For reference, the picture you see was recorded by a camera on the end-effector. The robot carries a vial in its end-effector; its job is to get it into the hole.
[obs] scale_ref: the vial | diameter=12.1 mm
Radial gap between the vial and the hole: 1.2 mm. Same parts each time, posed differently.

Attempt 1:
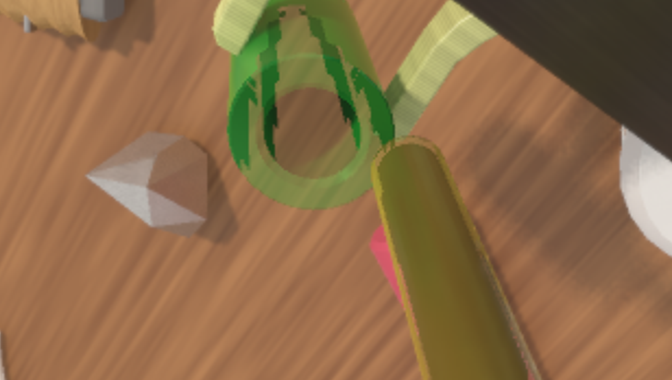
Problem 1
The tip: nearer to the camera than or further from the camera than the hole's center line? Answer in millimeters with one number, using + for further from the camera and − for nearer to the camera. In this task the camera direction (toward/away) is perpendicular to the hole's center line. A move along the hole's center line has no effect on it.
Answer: 8.6

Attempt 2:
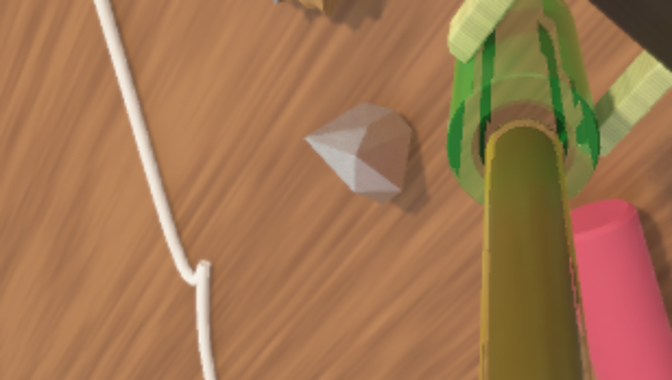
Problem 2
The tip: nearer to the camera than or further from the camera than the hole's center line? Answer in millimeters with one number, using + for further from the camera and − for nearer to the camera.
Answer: 0.0
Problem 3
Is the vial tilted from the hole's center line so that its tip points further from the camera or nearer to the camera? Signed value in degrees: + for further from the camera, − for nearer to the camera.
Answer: 0

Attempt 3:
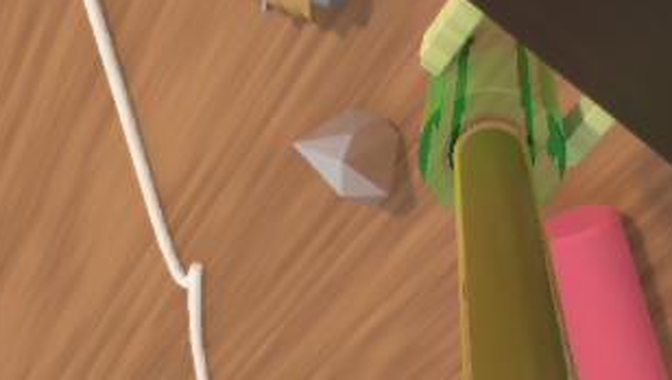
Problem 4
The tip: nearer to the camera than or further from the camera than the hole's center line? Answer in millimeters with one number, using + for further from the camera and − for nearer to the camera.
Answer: -3.2
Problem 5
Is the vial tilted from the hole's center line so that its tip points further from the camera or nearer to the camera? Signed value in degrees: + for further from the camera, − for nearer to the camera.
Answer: 0
